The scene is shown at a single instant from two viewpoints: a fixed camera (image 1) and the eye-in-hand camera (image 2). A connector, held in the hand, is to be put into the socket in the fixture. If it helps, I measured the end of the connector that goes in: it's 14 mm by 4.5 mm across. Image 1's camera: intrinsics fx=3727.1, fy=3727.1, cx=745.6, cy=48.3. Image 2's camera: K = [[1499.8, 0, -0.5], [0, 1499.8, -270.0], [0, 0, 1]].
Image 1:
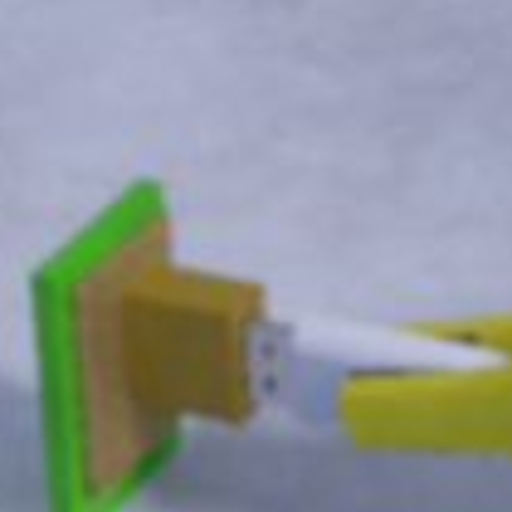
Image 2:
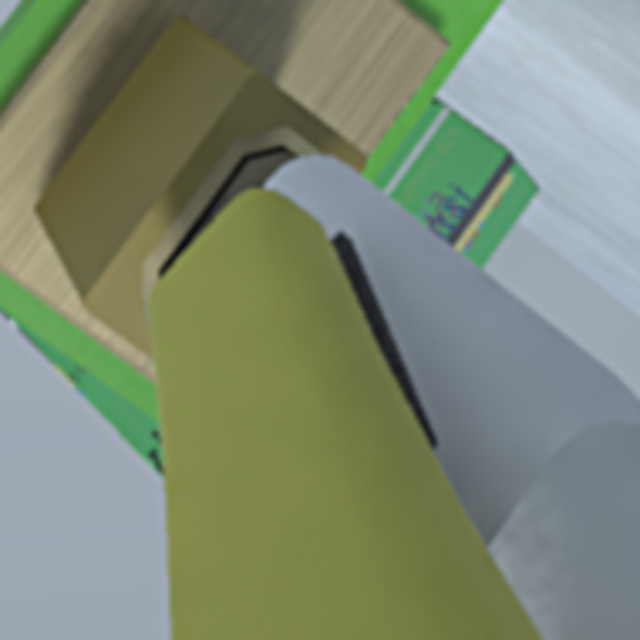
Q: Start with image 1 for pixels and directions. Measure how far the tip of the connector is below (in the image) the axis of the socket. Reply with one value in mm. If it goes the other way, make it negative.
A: 0
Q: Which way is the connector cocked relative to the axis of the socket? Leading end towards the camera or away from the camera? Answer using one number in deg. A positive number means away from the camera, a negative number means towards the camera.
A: 0
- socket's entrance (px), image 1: (251,354)
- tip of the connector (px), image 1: (252,355)
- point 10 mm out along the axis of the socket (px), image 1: (308,366)
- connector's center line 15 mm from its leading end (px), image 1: (337,374)
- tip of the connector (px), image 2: (231,234)
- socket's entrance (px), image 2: (227,231)
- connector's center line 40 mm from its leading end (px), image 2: (511,547)
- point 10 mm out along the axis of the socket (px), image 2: (275,285)
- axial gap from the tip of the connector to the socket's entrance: 0 mm
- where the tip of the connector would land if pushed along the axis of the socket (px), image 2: (230,233)
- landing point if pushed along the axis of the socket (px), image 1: (251,355)
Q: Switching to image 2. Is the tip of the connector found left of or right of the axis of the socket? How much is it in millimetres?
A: 0 mm
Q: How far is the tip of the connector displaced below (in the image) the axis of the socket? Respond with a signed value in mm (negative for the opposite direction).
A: 0
